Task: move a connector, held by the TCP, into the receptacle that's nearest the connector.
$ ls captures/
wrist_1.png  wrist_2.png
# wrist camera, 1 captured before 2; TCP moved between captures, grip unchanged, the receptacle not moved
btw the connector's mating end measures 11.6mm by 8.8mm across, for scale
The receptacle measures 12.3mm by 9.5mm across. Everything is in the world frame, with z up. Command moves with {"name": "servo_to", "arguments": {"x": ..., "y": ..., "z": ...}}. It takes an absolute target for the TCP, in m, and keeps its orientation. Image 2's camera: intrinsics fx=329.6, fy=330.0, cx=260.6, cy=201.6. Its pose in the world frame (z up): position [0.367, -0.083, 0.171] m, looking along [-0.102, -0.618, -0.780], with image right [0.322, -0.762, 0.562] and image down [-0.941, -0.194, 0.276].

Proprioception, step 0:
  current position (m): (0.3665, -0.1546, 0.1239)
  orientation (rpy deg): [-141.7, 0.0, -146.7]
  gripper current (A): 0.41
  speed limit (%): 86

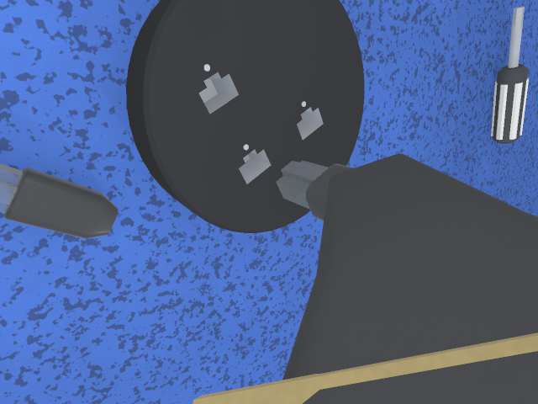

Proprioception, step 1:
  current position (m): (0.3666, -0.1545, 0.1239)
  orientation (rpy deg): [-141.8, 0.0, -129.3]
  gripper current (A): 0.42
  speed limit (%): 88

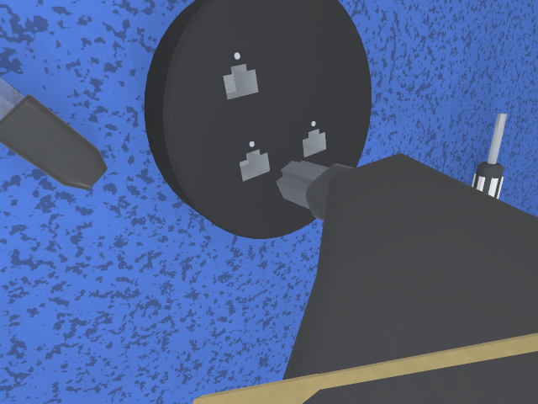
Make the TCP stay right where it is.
{"name": "servo_to", "arguments": {"x": 0.3666, "y": -0.1545, "z": 0.1239}}
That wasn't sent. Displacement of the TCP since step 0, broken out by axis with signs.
(0.0001, 0.0001, 0.0000)
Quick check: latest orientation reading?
[-141.8, 0.0, -129.3]
